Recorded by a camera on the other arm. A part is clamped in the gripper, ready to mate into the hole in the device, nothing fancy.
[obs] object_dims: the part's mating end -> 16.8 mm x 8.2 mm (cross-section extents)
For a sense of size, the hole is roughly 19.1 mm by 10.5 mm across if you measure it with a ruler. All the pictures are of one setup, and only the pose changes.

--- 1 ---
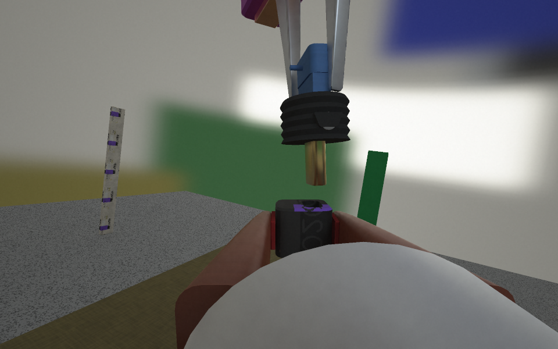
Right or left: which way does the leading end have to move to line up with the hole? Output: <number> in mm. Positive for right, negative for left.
-2.1
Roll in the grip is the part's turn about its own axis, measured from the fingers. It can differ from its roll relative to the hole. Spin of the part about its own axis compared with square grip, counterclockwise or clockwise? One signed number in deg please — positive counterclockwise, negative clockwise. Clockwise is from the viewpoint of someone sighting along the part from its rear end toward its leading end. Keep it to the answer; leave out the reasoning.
-17.1
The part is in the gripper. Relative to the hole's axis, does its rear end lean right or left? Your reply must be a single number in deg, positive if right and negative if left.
-2.4
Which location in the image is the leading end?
[315, 184]

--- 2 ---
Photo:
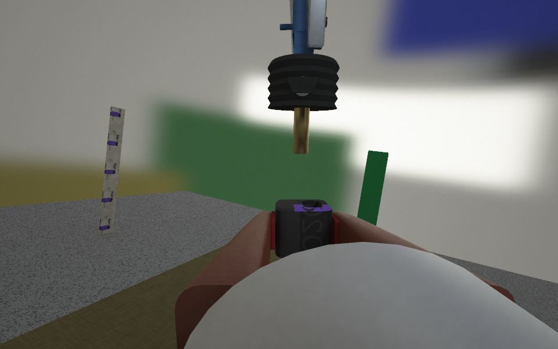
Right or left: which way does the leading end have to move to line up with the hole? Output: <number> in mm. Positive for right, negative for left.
+6.7
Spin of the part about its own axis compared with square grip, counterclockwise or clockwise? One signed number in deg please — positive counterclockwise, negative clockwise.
-11.2
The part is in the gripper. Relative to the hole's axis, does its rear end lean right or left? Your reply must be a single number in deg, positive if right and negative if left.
+1.6
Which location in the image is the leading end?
[300, 152]

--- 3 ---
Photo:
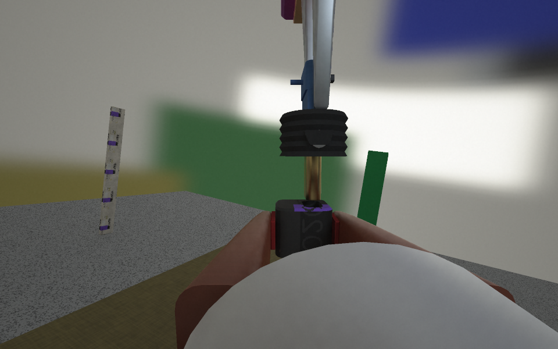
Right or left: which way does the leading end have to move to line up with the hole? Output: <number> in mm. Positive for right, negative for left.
0.0
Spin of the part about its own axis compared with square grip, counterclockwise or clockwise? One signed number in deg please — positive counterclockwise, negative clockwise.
0.0
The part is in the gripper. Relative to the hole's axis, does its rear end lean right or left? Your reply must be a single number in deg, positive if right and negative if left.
0.0
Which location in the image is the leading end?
[312, 198]

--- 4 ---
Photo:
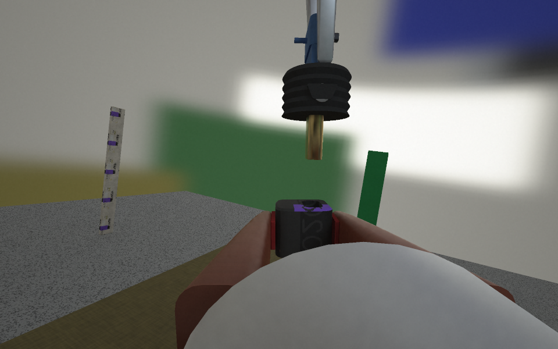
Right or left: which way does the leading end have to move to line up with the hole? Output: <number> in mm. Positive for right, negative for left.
-0.4
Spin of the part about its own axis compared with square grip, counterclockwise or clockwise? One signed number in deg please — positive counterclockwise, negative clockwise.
0.0
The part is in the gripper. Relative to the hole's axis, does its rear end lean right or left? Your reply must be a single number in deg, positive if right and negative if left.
+1.4
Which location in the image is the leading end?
[313, 159]

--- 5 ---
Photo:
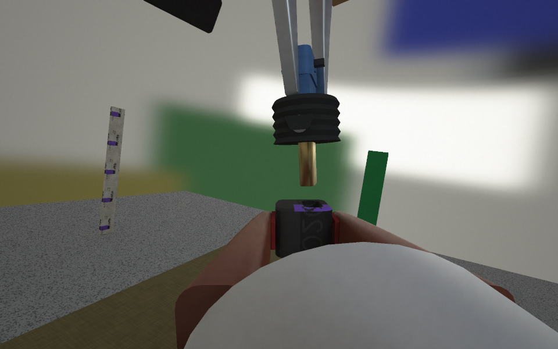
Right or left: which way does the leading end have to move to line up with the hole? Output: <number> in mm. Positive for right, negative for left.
+2.0
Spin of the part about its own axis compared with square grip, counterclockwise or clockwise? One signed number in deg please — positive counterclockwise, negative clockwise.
+20.0
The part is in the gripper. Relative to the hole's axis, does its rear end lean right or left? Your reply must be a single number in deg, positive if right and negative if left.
-2.8
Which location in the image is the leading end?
[308, 184]
